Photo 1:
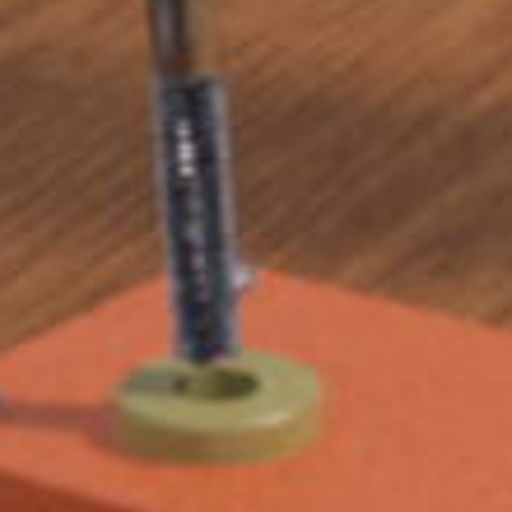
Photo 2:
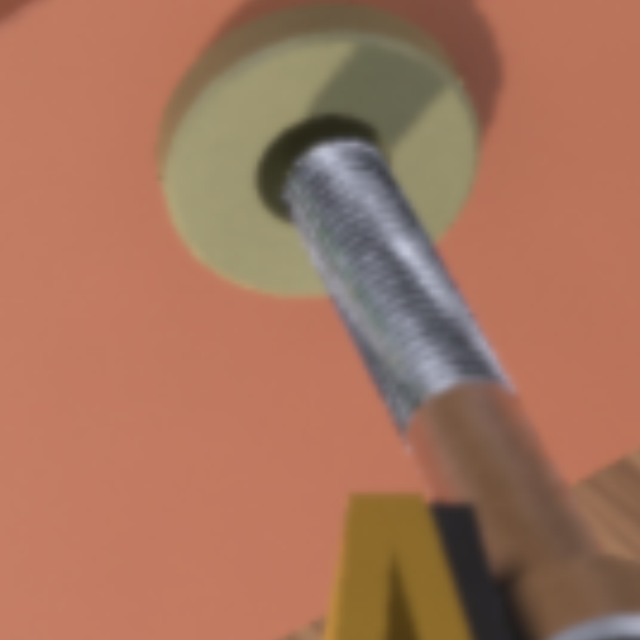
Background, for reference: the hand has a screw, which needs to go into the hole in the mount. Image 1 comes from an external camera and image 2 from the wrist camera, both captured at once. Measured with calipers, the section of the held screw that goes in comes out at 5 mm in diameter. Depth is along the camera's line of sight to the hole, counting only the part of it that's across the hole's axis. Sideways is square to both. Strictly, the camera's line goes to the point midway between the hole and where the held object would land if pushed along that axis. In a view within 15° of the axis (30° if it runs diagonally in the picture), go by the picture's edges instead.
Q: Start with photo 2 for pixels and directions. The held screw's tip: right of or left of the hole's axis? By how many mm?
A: 0.3 mm right
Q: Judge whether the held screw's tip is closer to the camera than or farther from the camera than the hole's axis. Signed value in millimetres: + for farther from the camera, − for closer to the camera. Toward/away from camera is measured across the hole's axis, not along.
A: -0.6
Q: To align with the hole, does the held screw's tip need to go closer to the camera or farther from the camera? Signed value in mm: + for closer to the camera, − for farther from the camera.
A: -0.6
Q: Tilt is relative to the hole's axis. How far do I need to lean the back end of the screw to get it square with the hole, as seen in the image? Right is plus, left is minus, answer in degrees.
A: -4°
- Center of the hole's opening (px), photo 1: [216, 385]
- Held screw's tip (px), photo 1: [206, 356]
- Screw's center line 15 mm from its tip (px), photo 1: [191, 146]
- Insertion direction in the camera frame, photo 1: [0.04, 0.87, 0.49]
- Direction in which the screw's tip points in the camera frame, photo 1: [0.08, 0.90, 0.43]
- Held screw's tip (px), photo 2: [335, 184]
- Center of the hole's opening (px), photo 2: [323, 172]
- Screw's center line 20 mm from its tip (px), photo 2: [463, 425]
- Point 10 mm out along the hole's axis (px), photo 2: [366, 287]
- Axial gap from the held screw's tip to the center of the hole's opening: 2.3 mm
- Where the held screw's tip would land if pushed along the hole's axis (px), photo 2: [326, 159]
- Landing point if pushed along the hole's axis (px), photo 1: [207, 386]
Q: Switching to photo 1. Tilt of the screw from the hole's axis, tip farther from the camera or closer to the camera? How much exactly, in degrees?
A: 4 degrees closer
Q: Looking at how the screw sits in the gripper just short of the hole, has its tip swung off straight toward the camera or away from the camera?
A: Its tip has swung 4° toward the camera.
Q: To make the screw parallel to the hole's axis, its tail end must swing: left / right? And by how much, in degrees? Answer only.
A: 2 degrees right
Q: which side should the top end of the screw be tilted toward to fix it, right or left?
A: right
